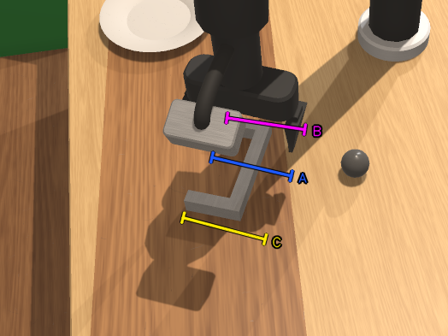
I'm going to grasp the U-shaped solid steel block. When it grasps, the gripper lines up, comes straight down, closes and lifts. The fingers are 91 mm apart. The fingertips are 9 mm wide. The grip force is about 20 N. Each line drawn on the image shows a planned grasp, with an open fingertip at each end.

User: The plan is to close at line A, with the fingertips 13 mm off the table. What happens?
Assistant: It's held firmly, and lifts cleanly.
